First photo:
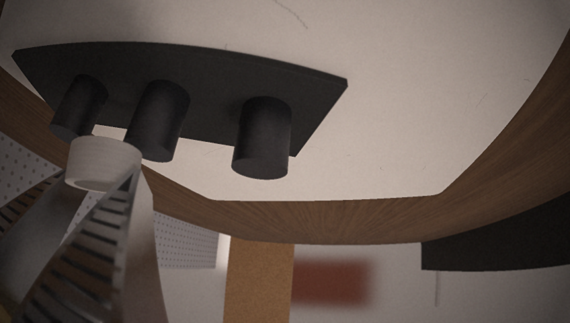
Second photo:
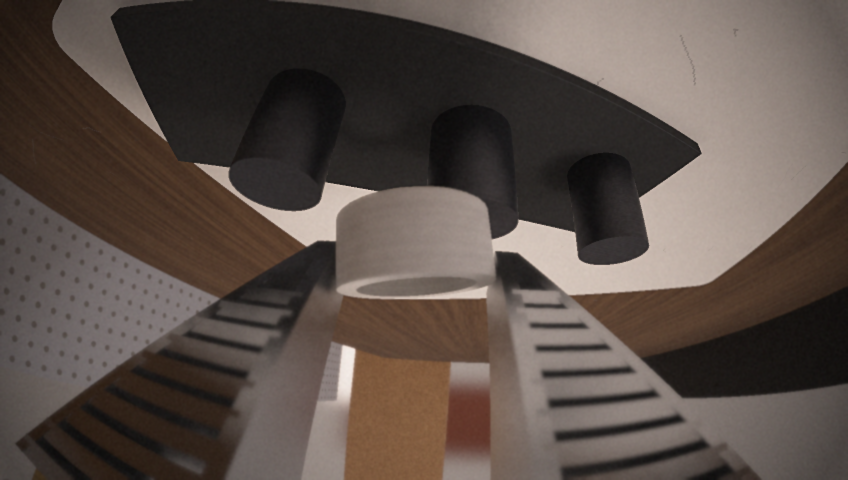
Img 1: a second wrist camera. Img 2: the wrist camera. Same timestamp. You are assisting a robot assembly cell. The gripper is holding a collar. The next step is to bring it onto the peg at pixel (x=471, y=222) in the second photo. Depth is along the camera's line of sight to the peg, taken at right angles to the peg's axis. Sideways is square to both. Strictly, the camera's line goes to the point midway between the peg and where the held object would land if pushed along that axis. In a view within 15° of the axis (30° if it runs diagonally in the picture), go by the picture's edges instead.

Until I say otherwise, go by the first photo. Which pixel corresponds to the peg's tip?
(147, 151)
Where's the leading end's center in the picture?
(106, 150)
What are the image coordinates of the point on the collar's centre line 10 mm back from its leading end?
(102, 177)
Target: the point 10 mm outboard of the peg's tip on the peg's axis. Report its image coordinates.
(140, 175)
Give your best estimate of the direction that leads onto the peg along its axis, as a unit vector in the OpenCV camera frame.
[0.07, -0.92, 0.39]
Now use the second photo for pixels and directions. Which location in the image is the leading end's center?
(412, 218)
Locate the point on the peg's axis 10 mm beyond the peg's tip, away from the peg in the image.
(470, 263)
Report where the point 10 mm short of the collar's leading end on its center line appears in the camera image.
(415, 268)
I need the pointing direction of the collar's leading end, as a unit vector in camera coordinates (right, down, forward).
[-0.07, -0.96, 0.27]
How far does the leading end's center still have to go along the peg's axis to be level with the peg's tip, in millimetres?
4.9 mm
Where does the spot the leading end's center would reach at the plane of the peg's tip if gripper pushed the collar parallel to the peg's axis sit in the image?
(414, 197)
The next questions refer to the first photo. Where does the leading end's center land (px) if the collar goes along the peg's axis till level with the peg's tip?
(110, 139)
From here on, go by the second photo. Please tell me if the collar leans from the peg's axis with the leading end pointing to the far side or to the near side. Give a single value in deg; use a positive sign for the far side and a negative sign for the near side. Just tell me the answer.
-7
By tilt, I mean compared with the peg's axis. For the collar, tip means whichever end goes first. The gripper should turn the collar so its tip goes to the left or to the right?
So the tip goes to the right.
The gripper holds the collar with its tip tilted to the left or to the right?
The tip is tilted to the left.
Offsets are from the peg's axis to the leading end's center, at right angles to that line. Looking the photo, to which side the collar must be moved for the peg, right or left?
Right
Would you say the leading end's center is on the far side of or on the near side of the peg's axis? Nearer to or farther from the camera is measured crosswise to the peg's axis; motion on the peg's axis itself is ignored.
Near side
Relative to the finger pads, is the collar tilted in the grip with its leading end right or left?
Left
